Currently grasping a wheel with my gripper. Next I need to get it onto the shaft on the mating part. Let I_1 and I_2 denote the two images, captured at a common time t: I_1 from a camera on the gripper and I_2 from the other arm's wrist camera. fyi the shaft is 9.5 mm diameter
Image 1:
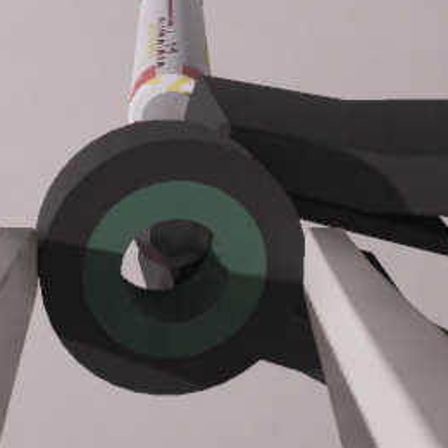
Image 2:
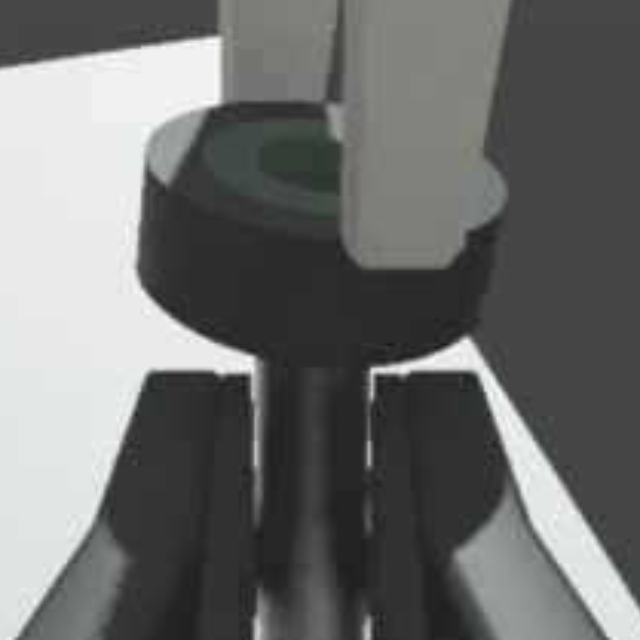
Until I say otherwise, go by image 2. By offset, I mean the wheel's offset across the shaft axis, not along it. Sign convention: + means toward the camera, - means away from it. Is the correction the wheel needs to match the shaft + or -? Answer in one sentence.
The correction is +.
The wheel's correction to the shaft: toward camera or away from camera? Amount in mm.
Toward camera, 2 mm.
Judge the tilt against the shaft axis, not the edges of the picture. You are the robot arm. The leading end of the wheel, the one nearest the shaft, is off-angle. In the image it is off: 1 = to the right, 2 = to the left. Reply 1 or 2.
2
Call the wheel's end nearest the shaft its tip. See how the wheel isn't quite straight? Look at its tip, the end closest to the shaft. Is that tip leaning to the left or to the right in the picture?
Left
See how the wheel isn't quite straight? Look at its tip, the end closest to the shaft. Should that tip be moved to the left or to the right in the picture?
Right
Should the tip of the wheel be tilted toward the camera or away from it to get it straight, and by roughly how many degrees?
Toward the camera, 8°
